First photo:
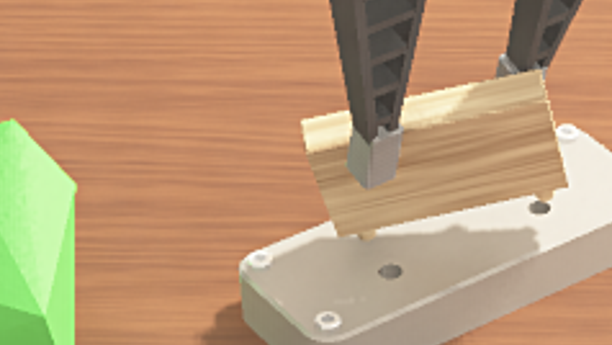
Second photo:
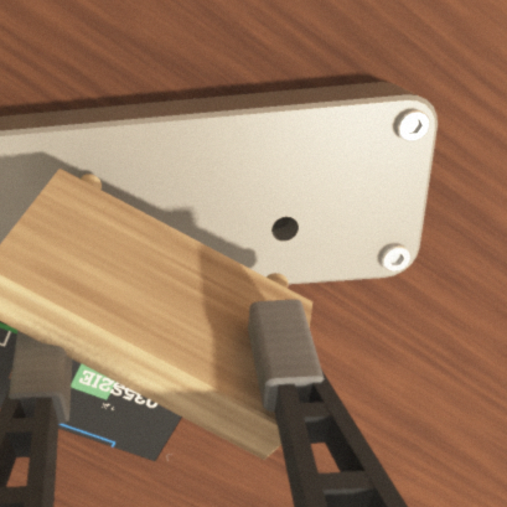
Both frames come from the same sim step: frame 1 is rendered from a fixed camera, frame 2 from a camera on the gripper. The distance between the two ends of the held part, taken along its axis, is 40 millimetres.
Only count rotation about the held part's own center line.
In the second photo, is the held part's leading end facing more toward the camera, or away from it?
away

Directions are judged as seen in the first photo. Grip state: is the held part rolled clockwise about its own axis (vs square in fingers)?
yes

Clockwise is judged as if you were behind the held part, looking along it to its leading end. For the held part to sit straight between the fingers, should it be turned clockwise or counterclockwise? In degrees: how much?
28 deg counterclockwise

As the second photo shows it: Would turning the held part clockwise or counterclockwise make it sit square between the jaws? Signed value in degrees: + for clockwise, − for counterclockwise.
-28
